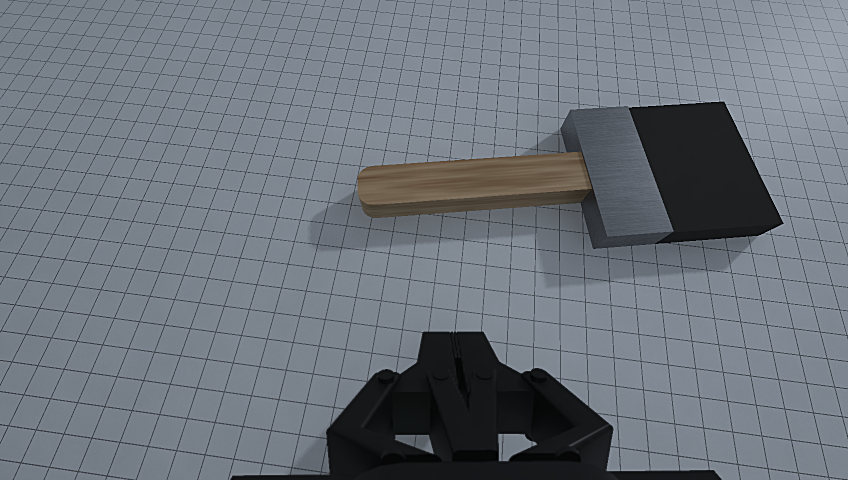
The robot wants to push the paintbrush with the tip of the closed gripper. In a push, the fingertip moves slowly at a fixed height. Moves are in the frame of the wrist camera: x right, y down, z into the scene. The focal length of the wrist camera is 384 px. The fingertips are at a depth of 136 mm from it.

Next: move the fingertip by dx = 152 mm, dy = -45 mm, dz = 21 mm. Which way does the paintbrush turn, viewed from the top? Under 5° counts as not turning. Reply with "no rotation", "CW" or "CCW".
no rotation

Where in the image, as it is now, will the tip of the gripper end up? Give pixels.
[823, 223]

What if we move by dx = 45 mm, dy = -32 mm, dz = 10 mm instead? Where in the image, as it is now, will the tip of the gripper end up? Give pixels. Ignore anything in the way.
[569, 256]

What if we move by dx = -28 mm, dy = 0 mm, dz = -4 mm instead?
[373, 352]
